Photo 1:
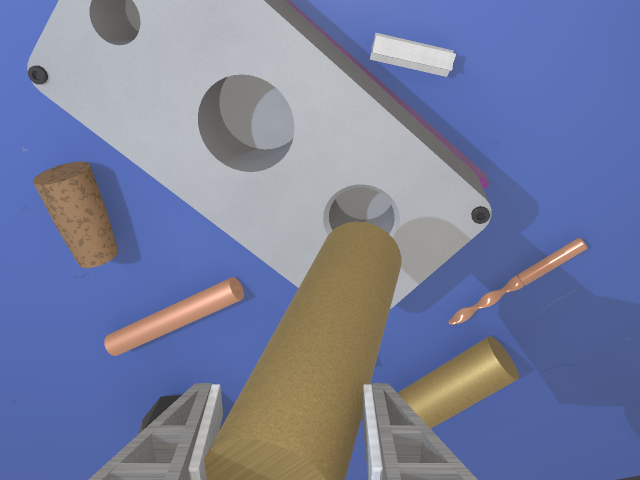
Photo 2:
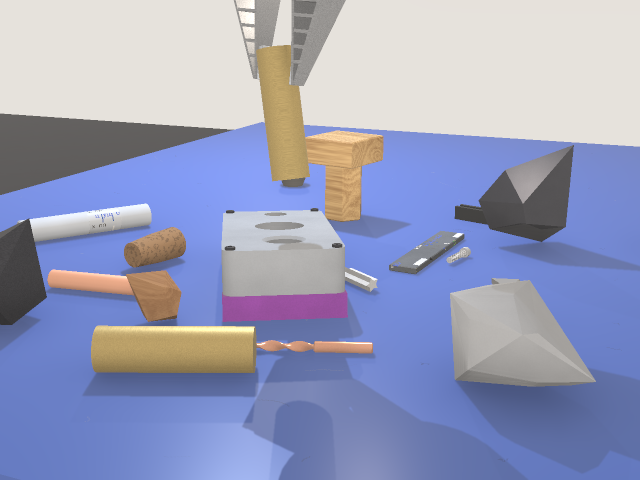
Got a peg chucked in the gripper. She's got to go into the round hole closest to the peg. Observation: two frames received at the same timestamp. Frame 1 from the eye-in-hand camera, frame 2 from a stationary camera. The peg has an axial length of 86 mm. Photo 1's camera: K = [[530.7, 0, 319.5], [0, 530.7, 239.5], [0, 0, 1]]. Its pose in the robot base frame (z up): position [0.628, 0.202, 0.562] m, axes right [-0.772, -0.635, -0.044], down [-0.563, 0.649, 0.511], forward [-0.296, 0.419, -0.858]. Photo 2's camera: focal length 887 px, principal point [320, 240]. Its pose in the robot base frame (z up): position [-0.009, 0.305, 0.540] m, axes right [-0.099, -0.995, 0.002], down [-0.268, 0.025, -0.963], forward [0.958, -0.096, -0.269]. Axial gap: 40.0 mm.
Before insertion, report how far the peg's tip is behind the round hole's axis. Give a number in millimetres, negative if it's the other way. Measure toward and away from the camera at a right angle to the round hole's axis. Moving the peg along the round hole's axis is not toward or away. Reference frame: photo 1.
-6
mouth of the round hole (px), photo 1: [361, 220]
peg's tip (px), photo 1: [361, 258]
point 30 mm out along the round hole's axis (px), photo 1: [357, 258]
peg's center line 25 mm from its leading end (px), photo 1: [343, 302]
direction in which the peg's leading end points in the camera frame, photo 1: [0.26, -0.45, 0.85]
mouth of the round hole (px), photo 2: [283, 239]
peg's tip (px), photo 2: [291, 179]
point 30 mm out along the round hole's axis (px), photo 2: [283, 194]
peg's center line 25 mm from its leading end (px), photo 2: [286, 141]
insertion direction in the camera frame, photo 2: [0.01, 0.98, 0.18]
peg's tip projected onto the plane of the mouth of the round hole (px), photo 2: [291, 238]
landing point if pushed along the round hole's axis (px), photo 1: [366, 206]
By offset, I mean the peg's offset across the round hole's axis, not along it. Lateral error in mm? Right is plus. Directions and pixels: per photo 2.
5 mm
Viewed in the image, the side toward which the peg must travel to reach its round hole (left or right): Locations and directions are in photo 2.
Left
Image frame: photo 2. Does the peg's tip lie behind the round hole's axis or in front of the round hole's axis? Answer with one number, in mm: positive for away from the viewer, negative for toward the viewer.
3
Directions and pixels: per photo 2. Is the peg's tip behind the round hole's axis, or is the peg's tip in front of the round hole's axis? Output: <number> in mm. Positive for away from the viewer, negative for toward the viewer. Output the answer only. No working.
3
